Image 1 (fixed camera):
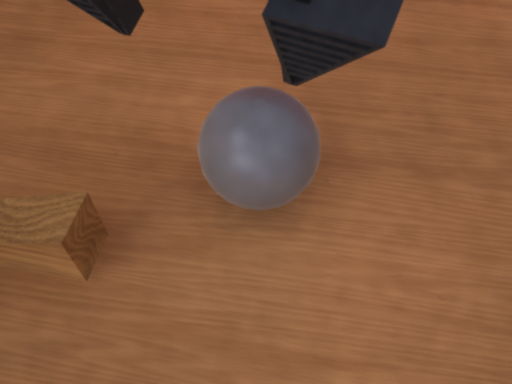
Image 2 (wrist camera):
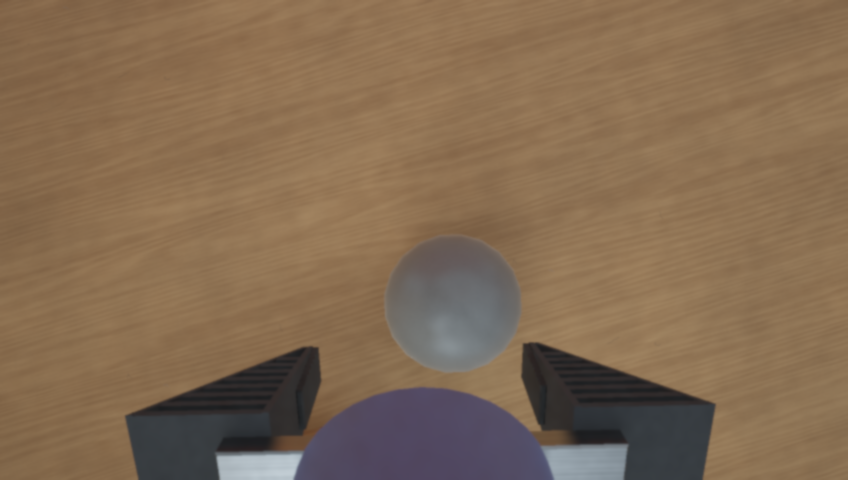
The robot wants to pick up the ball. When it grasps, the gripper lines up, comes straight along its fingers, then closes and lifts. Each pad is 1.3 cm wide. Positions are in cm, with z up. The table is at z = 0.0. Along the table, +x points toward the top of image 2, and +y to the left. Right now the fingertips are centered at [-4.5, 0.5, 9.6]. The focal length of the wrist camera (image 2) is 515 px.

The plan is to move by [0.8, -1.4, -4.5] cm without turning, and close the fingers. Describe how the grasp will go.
It slips out of the fingers as they lift.

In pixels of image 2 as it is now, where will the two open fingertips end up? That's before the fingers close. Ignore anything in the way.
[376, 322] and [533, 319]
